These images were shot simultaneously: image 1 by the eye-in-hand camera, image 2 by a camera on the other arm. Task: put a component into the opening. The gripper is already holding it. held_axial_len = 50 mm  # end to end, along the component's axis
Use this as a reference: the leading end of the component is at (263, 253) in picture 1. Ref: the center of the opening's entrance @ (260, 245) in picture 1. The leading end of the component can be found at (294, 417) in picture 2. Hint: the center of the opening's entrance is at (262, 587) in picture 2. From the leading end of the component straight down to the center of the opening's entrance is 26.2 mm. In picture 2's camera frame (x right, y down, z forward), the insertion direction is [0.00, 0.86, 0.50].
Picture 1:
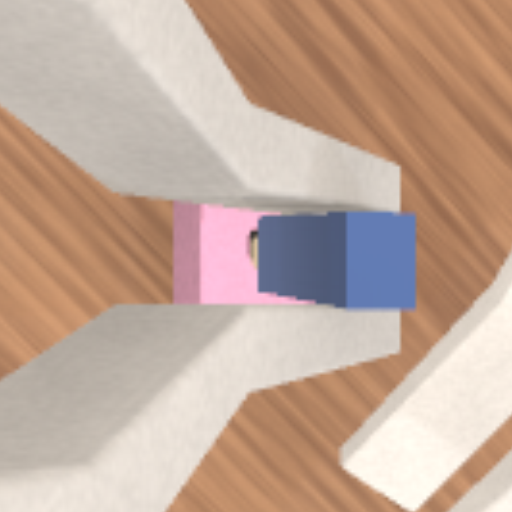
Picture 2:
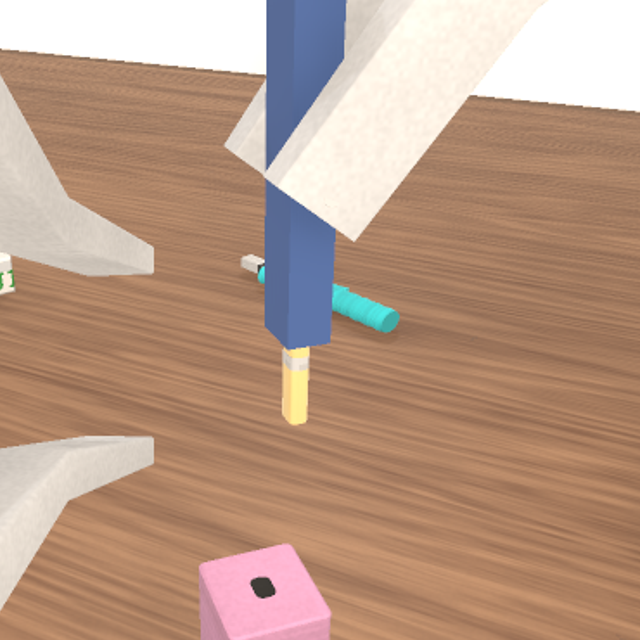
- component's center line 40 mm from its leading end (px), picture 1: (350, 258)
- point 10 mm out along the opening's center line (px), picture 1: (276, 242)
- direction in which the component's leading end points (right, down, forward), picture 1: [-0.37, -0.04, 0.93]
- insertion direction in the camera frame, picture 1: [-0.37, 0.00, 0.93]
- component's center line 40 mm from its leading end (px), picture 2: (302, 93)
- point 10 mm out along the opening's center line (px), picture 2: (264, 532)
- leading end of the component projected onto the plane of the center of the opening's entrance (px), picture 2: (288, 570)
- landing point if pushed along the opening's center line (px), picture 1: (223, 259)
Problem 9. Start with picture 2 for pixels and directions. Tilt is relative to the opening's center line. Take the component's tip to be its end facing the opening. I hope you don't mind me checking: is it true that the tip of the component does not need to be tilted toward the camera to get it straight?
Yes
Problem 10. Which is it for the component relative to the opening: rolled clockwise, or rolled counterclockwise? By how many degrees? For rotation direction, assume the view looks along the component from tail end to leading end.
counterclockwise, 1 degree
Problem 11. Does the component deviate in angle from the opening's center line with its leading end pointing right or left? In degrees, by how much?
right, 1 degree
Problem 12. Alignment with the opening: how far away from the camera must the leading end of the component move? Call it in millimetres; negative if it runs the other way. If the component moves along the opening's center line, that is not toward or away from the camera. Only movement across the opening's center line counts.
-3.6
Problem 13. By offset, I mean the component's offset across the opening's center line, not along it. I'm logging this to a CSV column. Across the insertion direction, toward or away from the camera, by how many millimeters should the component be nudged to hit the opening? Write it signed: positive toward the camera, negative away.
3.6
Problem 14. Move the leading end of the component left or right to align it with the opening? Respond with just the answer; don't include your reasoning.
left
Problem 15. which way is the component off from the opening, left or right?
right
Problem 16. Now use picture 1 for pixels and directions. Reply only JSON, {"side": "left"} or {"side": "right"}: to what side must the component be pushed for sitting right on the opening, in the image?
{"side": "right"}
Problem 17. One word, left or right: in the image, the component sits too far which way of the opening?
left
